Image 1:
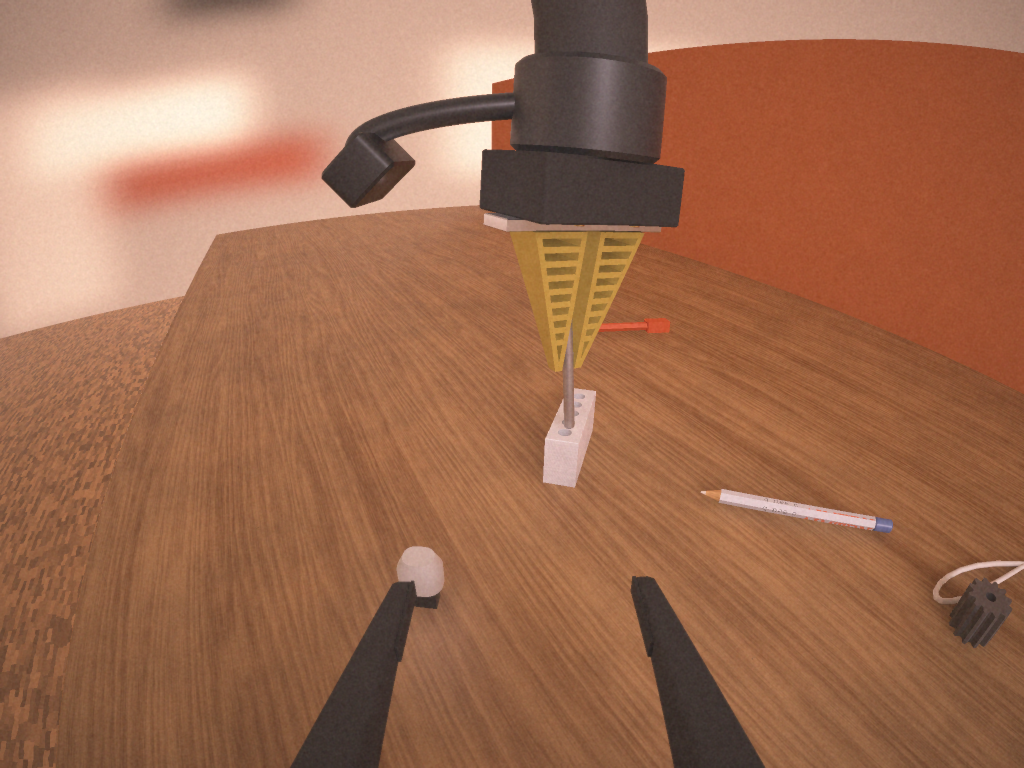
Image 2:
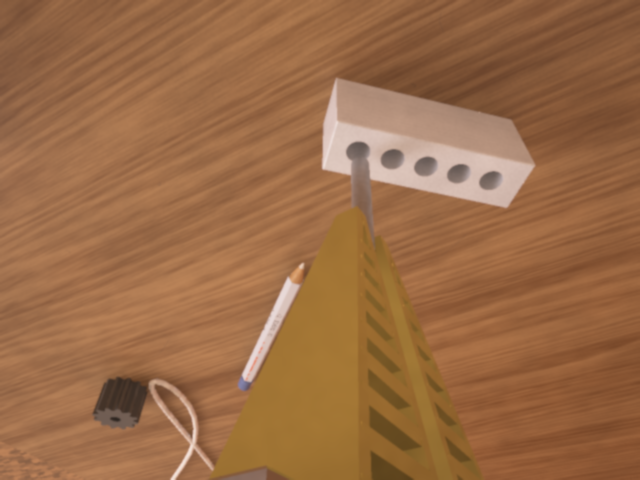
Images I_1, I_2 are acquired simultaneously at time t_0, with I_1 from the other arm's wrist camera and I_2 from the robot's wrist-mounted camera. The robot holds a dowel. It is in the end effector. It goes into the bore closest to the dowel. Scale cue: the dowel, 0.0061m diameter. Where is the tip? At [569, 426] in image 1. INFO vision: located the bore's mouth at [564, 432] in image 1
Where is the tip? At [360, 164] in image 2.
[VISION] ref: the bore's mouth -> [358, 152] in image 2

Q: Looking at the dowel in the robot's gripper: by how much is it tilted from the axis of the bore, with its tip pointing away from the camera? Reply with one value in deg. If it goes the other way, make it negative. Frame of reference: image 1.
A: 1.9
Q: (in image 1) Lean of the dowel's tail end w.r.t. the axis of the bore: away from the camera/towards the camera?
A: Towards
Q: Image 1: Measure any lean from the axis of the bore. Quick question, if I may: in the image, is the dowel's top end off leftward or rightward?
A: It is off 4.3° leftward.
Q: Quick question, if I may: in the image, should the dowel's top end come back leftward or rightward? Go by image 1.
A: It should come back 4.3° rightward.
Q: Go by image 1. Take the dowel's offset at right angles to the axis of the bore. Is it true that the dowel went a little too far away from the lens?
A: Yes
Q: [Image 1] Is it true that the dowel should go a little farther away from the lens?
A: No
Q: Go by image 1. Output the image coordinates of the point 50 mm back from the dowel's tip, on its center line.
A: [567, 347]
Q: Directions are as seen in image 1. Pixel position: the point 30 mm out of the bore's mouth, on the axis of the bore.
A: [567, 386]
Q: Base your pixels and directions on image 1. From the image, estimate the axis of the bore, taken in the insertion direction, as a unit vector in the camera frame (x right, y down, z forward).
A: [-0.01, 0.90, 0.43]
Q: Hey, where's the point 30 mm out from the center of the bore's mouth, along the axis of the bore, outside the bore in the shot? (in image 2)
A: [362, 209]
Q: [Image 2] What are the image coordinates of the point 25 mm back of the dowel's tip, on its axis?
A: [361, 206]
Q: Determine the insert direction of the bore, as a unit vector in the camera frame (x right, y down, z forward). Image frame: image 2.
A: [0.02, -0.69, 0.73]
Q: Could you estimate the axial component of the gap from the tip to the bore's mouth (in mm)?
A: 3.5 mm
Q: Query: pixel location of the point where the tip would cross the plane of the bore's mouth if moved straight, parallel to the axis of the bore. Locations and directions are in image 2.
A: [359, 158]
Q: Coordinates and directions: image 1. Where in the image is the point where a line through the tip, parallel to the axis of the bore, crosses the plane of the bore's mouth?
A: [568, 431]
